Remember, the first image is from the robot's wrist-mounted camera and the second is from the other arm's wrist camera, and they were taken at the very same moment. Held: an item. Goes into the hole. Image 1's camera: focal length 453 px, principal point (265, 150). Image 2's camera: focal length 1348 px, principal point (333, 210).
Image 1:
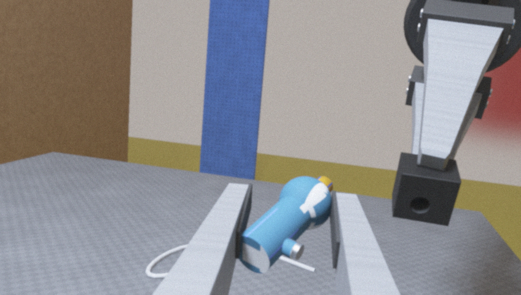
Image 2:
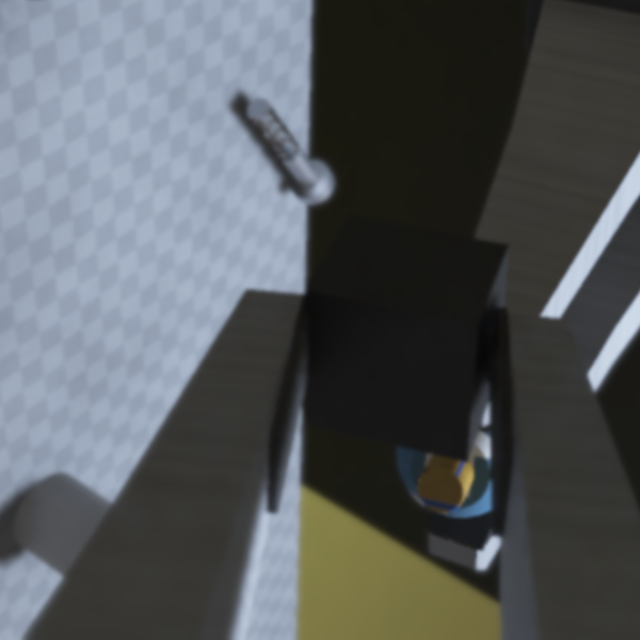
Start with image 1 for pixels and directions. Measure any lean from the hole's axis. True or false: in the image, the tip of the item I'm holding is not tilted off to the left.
True
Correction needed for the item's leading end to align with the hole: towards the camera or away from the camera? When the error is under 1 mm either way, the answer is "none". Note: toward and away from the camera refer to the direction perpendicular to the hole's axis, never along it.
away
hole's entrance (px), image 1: (420, 205)
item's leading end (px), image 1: (325, 184)
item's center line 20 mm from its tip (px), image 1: (296, 211)
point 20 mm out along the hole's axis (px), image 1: (423, 240)
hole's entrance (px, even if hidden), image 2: (405, 301)
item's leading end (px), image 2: (440, 490)
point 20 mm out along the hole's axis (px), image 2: (446, 215)
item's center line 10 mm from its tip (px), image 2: (453, 464)
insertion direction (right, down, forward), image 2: [-0.32, 0.53, -0.79]
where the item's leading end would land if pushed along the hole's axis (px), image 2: (433, 510)
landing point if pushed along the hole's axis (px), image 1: (326, 178)
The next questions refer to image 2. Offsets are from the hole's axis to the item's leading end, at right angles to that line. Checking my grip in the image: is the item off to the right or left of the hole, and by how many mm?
Right, 13.5 mm
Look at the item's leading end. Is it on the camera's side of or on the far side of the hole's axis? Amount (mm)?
32.6 mm to the far side
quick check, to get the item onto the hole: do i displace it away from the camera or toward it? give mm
toward the camera, 32.6 mm
